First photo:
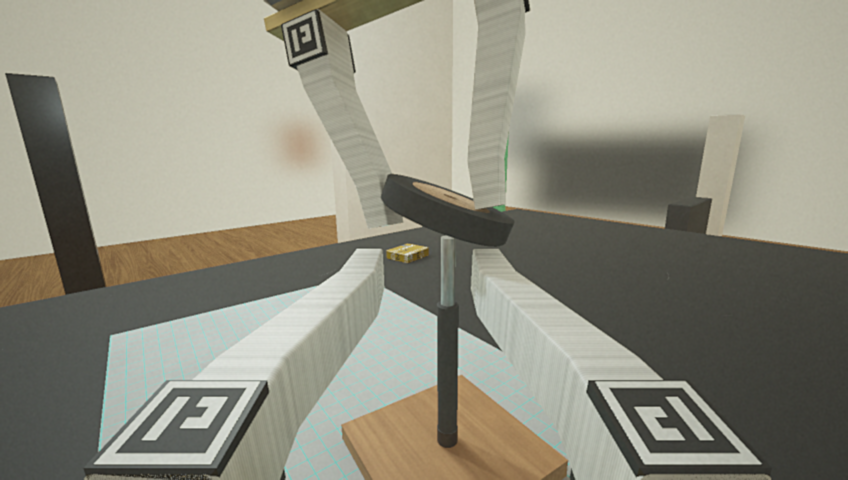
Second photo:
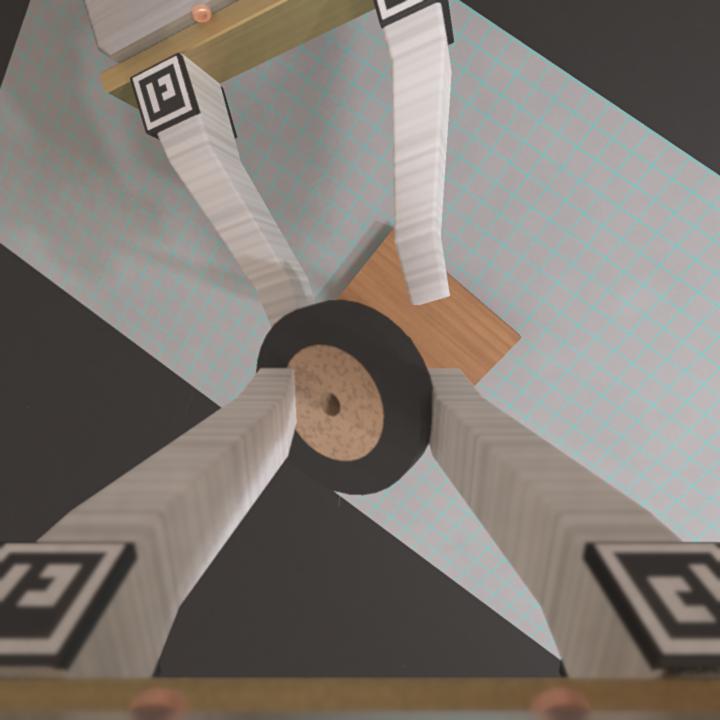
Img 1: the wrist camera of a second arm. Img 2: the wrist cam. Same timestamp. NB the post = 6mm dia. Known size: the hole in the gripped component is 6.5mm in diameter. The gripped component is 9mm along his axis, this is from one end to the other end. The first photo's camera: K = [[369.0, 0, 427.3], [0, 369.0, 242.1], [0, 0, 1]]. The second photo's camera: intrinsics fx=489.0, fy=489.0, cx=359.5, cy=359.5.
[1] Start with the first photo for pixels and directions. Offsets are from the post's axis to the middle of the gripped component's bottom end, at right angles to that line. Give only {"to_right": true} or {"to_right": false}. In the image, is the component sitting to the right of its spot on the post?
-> {"to_right": false}

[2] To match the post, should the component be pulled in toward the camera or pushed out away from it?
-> Pushed out

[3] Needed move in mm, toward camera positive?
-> -8 mm

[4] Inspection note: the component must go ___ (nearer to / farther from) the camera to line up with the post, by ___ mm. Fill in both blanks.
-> Farther from, 8 mm

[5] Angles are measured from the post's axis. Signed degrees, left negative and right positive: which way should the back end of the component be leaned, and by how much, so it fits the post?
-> -20°

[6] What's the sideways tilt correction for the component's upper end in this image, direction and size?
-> Left, 20°

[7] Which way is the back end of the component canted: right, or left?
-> It's canted right.
